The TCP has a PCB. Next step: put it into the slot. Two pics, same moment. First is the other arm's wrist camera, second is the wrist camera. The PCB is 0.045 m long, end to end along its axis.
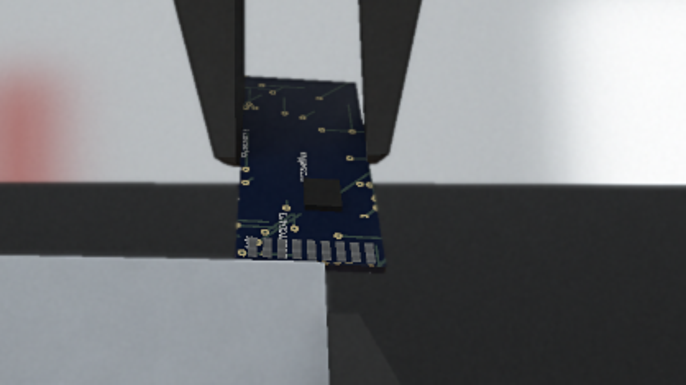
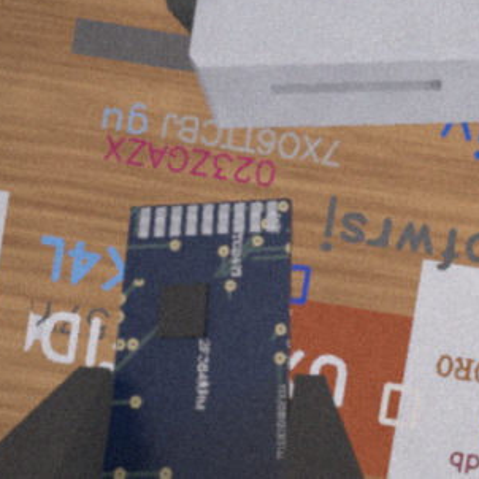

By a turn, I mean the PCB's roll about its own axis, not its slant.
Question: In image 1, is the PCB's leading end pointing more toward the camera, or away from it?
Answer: toward

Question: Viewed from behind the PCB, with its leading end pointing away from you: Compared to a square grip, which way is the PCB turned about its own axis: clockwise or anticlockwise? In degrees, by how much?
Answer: anticlockwise, 8°

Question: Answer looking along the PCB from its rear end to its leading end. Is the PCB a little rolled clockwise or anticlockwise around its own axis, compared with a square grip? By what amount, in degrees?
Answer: anticlockwise, 8°

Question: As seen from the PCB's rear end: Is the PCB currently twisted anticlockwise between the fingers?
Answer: yes
